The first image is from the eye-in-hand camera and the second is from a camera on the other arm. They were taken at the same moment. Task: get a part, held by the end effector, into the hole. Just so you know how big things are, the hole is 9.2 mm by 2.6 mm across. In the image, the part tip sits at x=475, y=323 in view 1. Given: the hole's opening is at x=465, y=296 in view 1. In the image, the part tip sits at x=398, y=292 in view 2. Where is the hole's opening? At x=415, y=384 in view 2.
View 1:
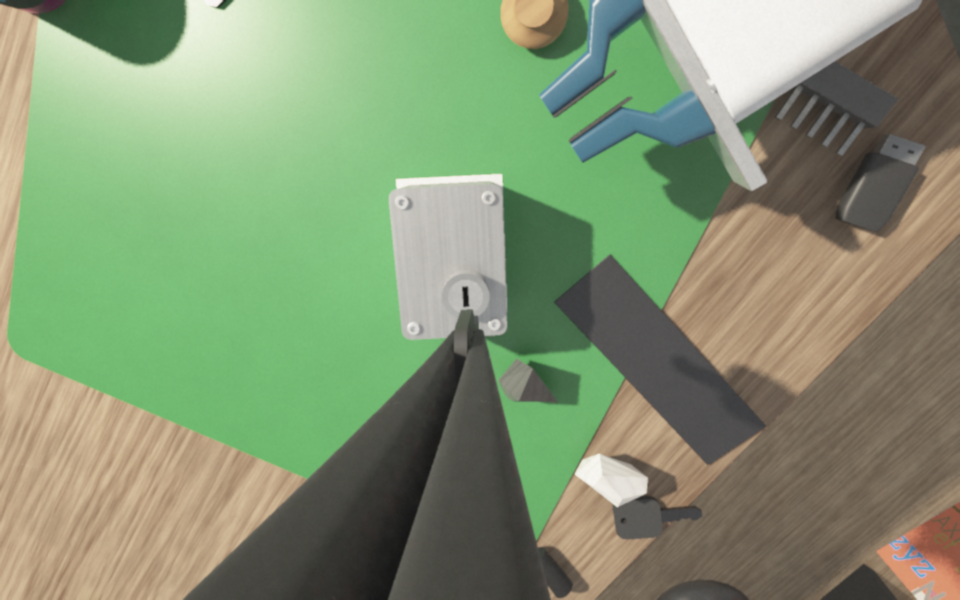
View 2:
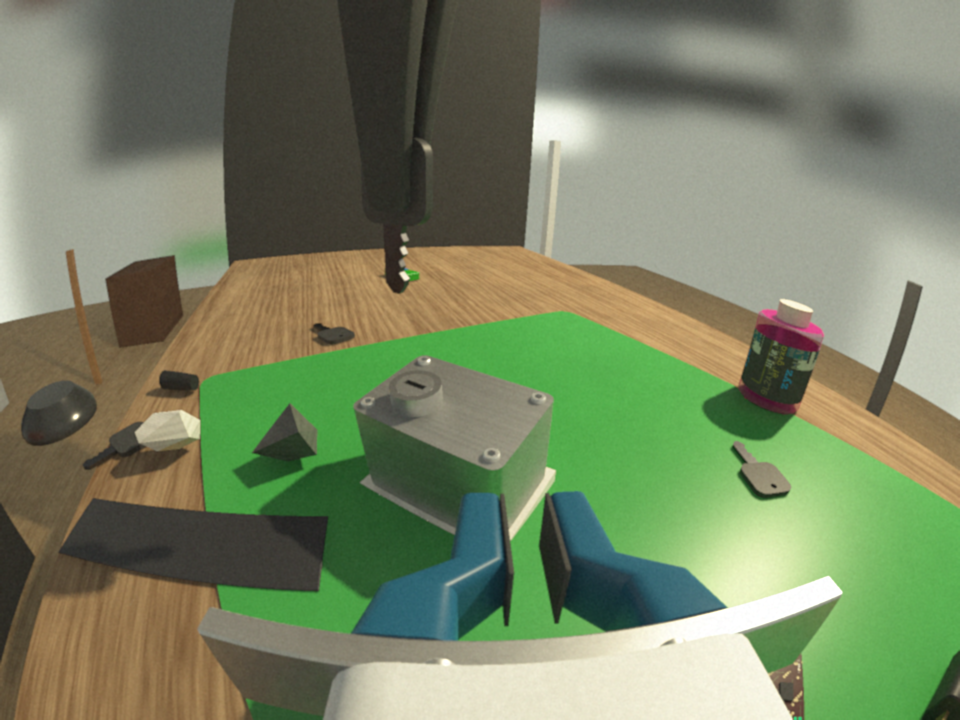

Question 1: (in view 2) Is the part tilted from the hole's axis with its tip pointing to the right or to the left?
Left
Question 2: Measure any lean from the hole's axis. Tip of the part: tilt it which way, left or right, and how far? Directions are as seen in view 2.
3° to the right
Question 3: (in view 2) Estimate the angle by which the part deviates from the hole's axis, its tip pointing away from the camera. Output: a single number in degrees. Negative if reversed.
-3
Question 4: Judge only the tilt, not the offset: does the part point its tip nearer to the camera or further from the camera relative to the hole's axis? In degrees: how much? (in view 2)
Nearer, 3 degrees
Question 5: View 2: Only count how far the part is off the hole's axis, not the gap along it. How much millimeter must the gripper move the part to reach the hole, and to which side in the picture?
2.1 mm to the right
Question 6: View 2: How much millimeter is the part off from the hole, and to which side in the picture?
2.1 mm to the left
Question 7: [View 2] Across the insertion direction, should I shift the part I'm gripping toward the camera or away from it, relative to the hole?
I should shift it away from the camera.
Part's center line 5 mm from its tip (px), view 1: x=474, y=327
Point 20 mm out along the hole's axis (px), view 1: x=464, y=310
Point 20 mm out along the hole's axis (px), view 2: x=409, y=337
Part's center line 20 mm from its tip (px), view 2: x=396, y=232
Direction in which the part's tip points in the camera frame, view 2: [-0.03, 0.88, 0.47]
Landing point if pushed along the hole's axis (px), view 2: x=410, y=390
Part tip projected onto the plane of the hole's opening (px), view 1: x=475, y=294
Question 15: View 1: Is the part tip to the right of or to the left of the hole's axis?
Right
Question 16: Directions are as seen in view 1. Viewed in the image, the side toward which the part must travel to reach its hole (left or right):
Left
